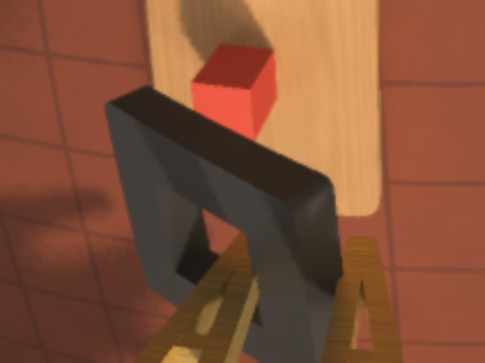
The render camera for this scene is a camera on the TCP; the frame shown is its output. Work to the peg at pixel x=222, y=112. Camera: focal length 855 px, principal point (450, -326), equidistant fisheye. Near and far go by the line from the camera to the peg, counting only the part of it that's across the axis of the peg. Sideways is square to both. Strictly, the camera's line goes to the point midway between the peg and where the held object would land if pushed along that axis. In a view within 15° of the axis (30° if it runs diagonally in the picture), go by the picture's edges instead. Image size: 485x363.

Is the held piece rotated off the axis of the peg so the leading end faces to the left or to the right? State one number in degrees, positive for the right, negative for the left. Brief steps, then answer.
Leading end at (244, 230)
10 mm back along its center line: (200, 258)
If it were straight, that would be at (228, 265)
The difference has a component of 27.1 px to the left
At about 6.42 px/mm, that's 27.1 / 6.42 = 4.2 mm
Its back end leans asin(4.2 / 10) = 25° that way, so its leading end points to the right
Answer: 25
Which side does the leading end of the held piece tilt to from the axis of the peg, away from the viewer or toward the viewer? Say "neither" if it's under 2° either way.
toward
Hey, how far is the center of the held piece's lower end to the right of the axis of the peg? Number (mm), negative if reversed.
14.6
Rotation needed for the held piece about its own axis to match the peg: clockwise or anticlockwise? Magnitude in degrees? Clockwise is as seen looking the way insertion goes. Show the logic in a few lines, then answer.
Across its leading end, its midline runs from (161, 180) to (346, 284)
Matched to the peg, that would run from (161, 178) to (346, 286)
So it's rolled about 1° anticlockwise
Answer: clockwise, 1°
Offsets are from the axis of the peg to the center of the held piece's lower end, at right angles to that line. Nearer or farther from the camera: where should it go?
farther
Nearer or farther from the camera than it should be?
nearer
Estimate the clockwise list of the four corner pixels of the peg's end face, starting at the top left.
(190, 82), (250, 89), (254, 142), (195, 134)
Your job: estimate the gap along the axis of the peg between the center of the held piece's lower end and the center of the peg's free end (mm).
52.5 mm
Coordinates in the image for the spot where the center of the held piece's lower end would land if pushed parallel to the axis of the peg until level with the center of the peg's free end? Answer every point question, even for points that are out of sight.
(309, 92)
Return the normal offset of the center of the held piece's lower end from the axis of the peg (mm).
22.0 mm
